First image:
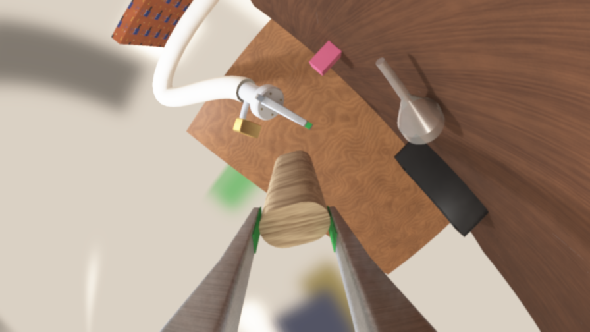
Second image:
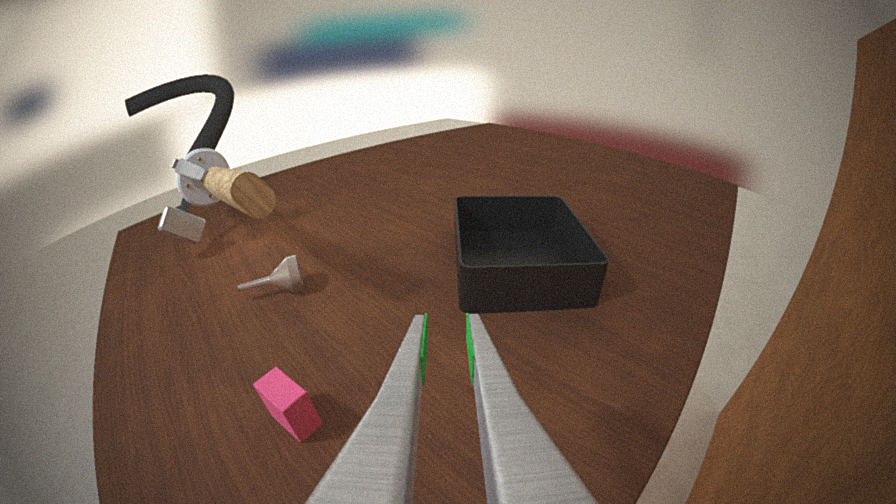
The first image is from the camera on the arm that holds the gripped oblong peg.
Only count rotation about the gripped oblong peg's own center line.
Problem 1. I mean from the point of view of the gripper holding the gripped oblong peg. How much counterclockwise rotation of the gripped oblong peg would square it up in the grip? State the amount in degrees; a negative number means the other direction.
-15
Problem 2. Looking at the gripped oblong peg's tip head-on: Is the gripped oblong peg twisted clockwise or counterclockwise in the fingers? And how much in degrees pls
clockwise, 15°
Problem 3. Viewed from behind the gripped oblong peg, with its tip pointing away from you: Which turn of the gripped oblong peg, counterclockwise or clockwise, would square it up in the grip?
clockwise
